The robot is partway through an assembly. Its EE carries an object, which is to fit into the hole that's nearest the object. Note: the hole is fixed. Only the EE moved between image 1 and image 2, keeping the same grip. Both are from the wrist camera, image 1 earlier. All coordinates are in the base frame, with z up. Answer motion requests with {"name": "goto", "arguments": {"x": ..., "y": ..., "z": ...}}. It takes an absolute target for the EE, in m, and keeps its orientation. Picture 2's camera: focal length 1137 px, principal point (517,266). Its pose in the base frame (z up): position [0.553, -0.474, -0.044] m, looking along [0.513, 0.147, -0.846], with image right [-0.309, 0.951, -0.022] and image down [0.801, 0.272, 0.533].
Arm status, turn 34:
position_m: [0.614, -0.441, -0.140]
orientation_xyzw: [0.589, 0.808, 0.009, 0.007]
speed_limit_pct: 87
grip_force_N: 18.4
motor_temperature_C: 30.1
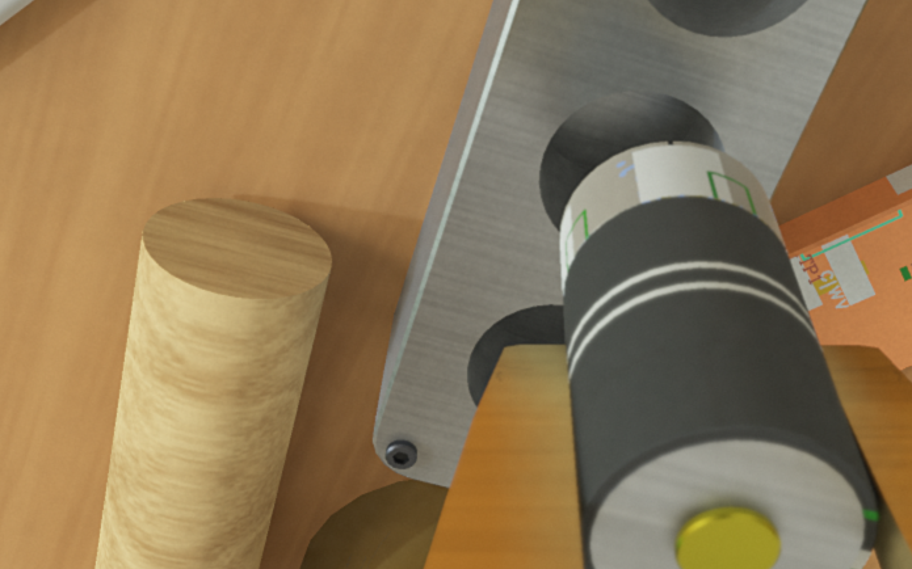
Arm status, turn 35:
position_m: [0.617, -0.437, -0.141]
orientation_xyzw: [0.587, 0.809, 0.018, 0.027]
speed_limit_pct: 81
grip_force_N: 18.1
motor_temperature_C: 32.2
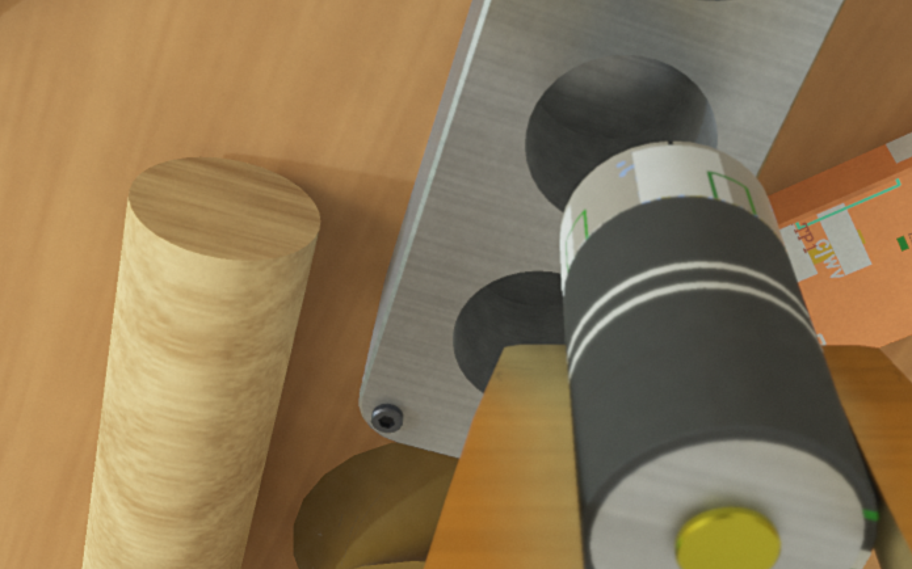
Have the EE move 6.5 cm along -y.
{"name": "goto", "arguments": {"x": 0.617, "y": -0.502, "z": -0.141}}
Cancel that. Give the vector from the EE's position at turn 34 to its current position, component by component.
[0.003, 0.004, -0.001]
